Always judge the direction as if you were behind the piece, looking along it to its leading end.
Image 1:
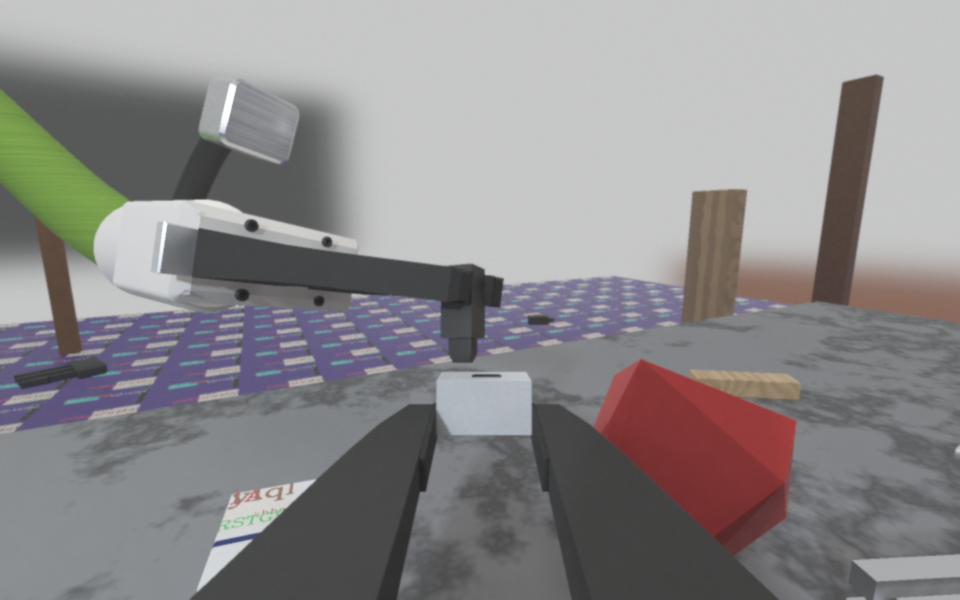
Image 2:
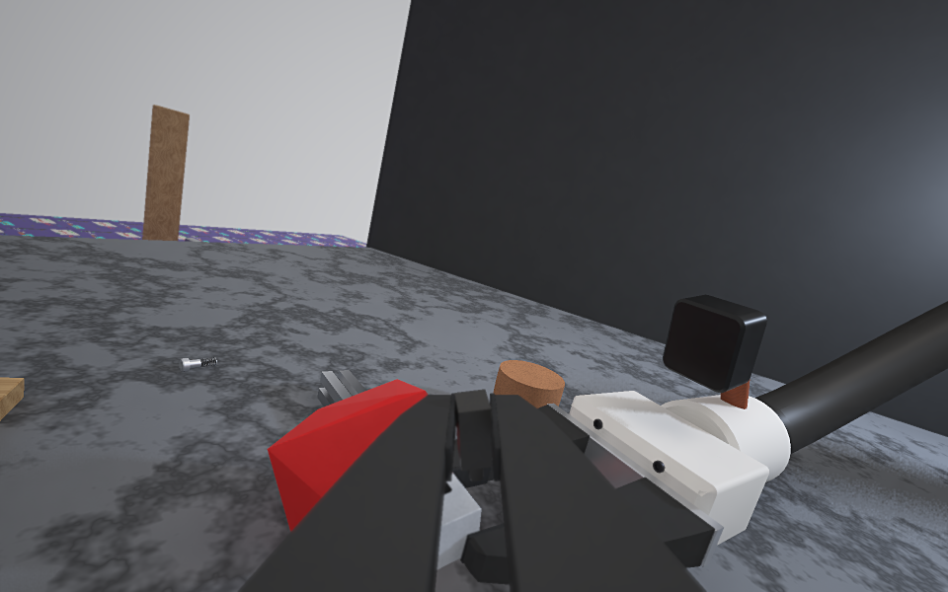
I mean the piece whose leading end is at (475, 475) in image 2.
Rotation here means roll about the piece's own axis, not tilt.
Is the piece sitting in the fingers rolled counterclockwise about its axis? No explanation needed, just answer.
Yes
